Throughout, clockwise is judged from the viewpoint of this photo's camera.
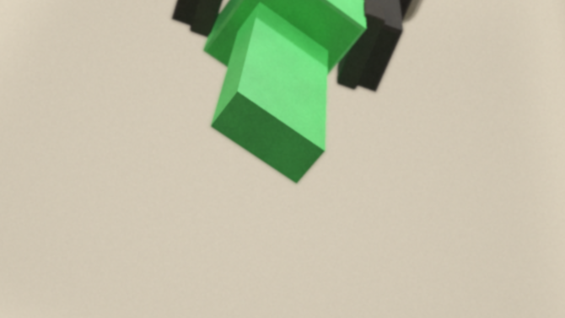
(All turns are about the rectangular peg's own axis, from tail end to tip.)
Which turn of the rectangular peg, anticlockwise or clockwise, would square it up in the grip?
anticlockwise
